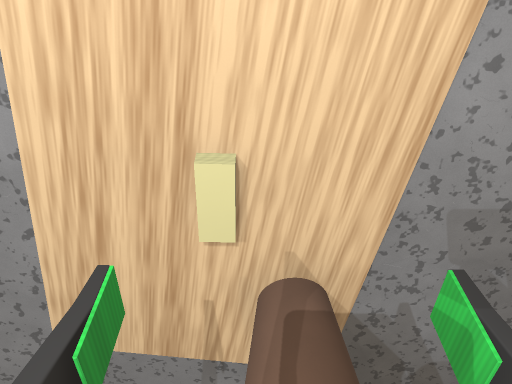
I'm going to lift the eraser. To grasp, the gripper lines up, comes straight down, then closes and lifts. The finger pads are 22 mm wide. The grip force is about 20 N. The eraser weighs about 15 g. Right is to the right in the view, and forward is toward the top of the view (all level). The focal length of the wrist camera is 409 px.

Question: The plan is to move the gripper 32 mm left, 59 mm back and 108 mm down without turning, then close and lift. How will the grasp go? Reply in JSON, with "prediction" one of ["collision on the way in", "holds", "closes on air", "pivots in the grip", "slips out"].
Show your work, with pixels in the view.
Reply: Open fingertips: [133, 223] and [300, 225]
Their height above the table: 16 mm
Way in: clear.
Between the pads: nothing. They close 3 mm short of it.
Answer: {"prediction": "closes on air"}

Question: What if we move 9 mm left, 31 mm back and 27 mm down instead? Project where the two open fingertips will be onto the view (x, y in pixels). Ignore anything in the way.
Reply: [130, 292] and [376, 295]

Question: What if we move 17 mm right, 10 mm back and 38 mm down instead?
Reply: [191, 237] and [440, 241]

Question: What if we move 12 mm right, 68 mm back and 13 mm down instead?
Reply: [182, 372] and [415, 374]
